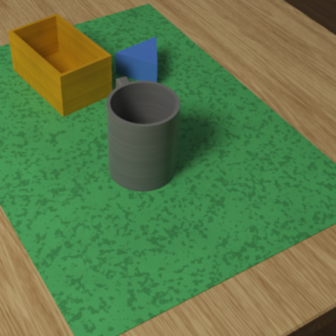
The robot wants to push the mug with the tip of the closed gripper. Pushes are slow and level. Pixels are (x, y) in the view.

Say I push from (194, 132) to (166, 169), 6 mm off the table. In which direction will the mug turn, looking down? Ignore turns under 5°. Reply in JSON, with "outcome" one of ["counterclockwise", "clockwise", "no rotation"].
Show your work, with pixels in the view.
In the view, it goes mostly down.
The center of mass is at (140, 136). Projected to the push's height, it's at (140, 159).
The push's line passes right of the center of mass.
Pushing down, right of the center of mass, turns it clockwise.
Answer: {"outcome": "clockwise"}
